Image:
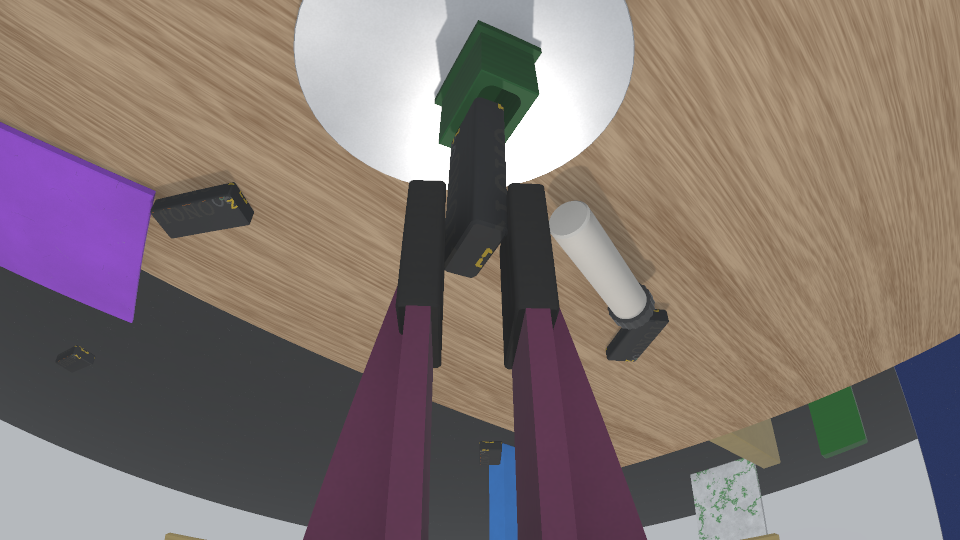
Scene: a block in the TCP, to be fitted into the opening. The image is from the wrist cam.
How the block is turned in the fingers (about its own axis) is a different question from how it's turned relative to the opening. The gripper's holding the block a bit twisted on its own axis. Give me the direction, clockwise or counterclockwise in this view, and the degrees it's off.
Clockwise, 21°
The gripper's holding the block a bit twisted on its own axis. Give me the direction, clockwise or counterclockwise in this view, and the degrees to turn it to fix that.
Counterclockwise, 21°
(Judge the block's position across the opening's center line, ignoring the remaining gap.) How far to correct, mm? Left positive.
-3 mm
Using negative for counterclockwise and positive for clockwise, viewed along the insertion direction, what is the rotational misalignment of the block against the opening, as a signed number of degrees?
-3°
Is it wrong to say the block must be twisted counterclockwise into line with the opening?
Yes
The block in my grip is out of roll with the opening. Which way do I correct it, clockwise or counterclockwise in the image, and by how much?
Clockwise, by 3°.
